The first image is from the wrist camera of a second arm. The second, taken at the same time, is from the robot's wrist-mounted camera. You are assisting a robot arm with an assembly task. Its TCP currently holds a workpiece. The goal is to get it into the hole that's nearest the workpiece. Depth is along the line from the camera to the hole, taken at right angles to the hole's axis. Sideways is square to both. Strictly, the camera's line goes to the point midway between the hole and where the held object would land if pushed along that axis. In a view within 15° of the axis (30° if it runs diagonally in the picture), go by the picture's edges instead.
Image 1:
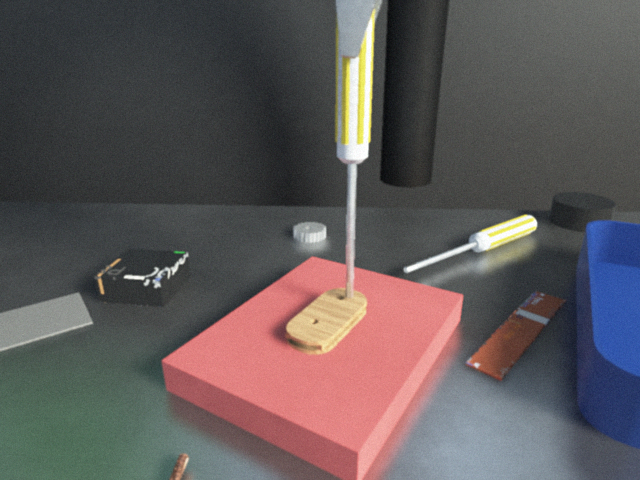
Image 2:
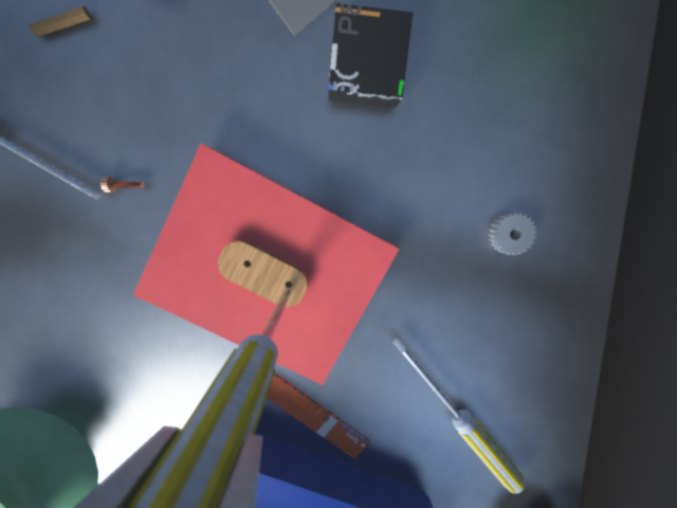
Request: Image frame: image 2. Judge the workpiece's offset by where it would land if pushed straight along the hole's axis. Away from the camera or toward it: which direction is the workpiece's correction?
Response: Toward the camera.
